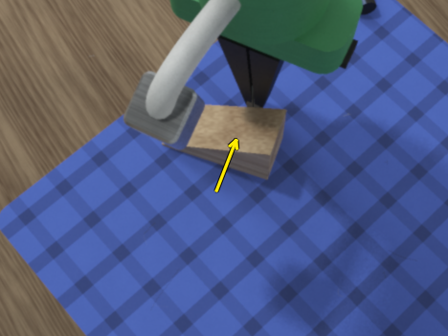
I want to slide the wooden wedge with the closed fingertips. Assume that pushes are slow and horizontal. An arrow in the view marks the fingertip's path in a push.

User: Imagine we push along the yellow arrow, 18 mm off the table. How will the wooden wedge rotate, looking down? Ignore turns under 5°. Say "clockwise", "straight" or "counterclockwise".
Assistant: straight
